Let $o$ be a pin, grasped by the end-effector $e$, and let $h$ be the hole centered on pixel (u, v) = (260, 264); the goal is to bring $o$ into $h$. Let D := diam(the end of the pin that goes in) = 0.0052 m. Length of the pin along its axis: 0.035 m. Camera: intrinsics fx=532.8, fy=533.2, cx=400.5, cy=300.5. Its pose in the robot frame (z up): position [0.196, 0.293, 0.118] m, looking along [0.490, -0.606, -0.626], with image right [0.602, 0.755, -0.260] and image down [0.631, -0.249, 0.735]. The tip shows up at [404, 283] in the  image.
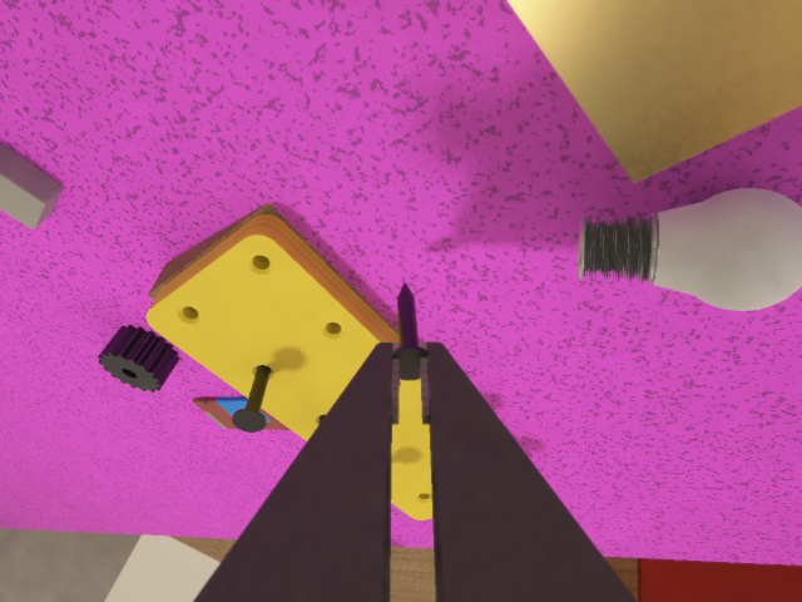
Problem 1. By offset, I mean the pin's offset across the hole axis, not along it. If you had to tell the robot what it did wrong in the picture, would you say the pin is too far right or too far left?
I'd say it's too far right.
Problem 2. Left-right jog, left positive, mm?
44.5 mm
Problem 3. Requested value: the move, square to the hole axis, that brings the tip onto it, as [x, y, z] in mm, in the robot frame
[-27.7, -34.4, 11.7]
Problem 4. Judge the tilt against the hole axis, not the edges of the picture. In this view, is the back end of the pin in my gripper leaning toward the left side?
No
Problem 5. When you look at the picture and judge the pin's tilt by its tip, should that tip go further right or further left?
The tip should go further right.
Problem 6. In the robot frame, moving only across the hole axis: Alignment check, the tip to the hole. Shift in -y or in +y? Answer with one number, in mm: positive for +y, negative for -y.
-34.4
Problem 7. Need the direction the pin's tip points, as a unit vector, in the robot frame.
[-0.02, -0.35, -0.94]
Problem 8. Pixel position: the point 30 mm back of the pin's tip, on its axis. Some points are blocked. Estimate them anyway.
[409, 352]
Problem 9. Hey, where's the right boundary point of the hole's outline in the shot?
[269, 266]
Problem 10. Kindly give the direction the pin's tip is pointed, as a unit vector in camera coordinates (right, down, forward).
[-0.03, -0.61, 0.79]
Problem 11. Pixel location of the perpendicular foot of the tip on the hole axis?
[253, 282]
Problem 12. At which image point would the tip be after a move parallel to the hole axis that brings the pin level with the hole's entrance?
[404, 265]
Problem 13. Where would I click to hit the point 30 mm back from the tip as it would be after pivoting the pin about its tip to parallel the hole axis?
[405, 352]
